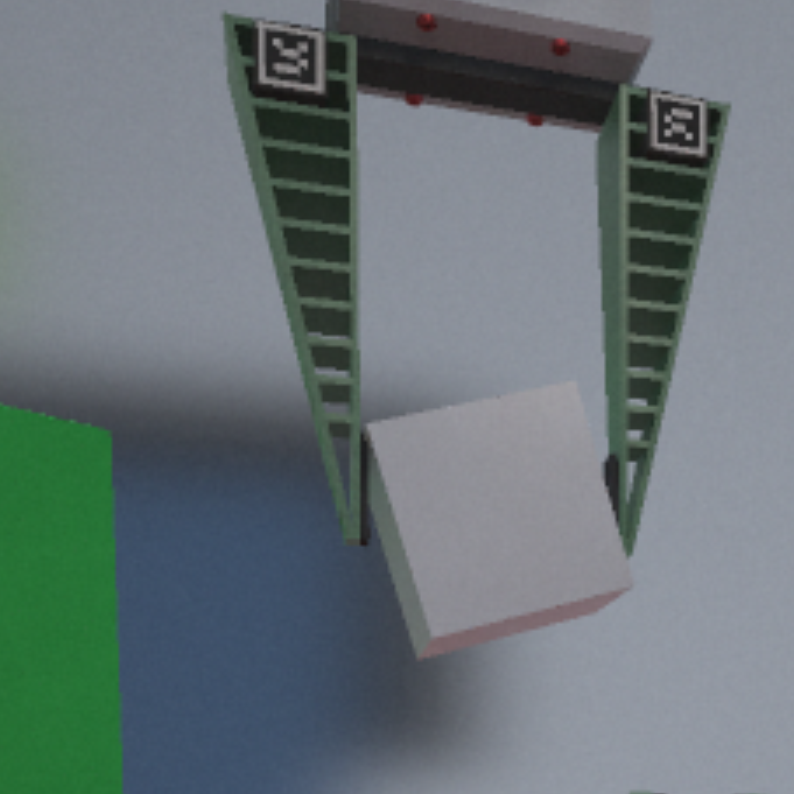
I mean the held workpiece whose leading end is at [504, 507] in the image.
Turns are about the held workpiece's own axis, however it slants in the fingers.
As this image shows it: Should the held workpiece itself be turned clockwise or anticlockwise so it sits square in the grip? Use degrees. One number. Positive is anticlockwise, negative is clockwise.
-16.3

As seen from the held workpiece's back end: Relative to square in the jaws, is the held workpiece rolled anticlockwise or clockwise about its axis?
Clockwise

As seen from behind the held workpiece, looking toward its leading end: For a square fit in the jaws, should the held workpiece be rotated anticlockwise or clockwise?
Anticlockwise
